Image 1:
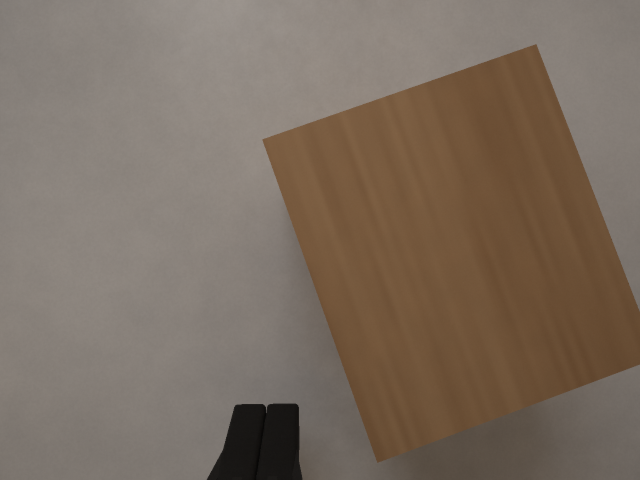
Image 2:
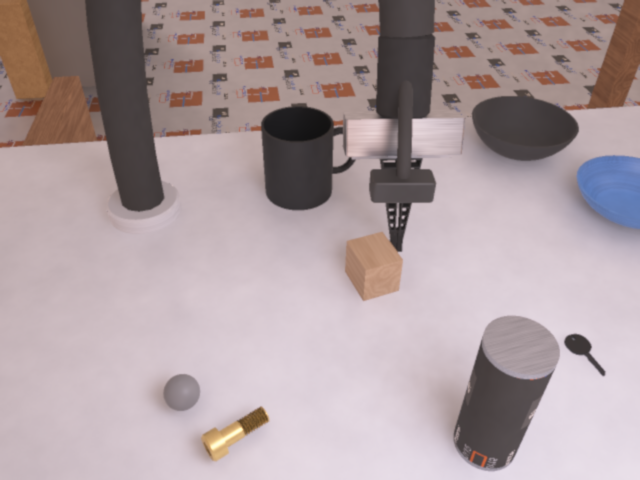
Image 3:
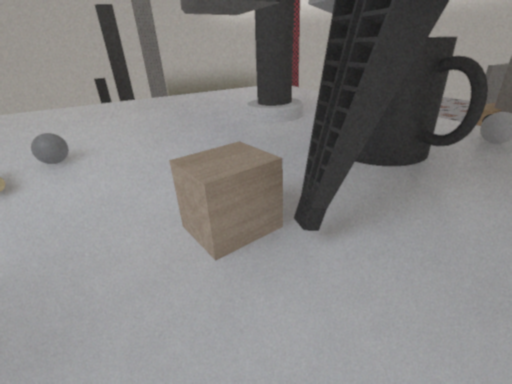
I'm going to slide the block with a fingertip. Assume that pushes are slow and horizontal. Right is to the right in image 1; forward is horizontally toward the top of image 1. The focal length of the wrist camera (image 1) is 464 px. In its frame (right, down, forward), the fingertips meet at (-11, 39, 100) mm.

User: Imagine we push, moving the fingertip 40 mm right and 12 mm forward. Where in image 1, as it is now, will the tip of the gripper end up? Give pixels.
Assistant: (451, 367)

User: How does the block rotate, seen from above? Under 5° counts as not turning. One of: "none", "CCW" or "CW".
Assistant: CCW

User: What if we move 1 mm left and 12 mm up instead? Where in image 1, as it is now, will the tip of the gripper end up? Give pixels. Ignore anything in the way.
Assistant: (256, 446)

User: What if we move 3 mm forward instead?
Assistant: (267, 410)
